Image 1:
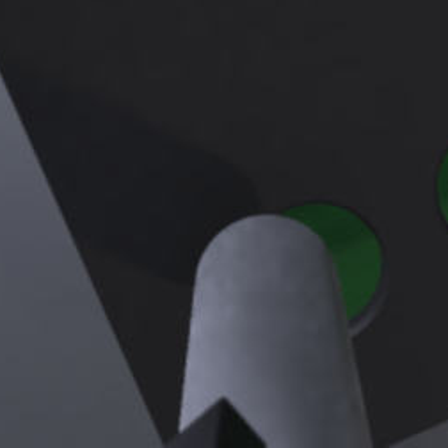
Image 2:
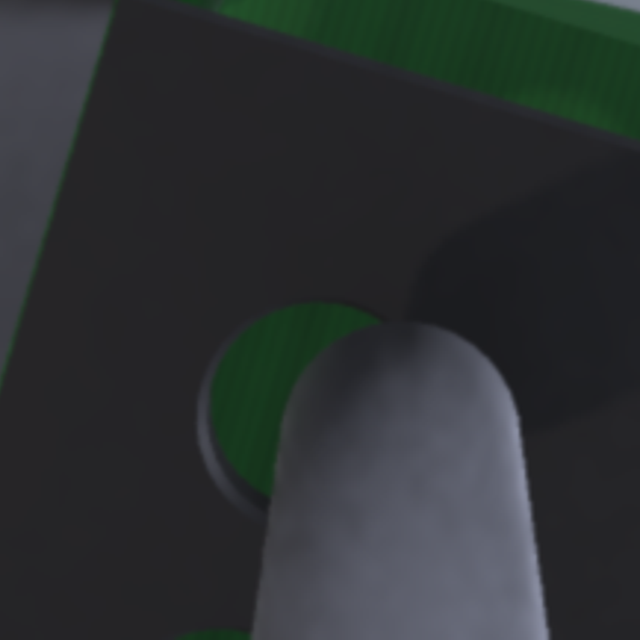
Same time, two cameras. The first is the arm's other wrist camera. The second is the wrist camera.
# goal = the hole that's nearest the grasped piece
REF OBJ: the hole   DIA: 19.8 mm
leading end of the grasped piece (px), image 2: (400, 440)

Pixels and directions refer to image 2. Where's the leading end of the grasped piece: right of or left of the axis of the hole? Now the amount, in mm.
7 mm right

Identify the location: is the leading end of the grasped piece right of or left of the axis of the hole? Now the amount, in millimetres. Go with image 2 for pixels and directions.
7 mm right

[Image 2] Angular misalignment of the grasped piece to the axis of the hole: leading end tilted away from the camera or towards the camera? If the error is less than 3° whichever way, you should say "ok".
ok
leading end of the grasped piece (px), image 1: (267, 286)
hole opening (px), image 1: (316, 272)
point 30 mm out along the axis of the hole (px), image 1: (330, 362)

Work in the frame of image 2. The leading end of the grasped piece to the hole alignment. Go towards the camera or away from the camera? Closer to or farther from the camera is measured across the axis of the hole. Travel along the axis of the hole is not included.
away
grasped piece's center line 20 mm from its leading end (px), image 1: (270, 350)
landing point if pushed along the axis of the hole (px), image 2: (400, 376)
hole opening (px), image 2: (318, 417)
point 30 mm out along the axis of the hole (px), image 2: (301, 582)
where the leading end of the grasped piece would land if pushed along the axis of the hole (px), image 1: (265, 251)

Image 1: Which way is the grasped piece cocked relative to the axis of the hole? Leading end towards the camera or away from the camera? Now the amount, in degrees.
0°
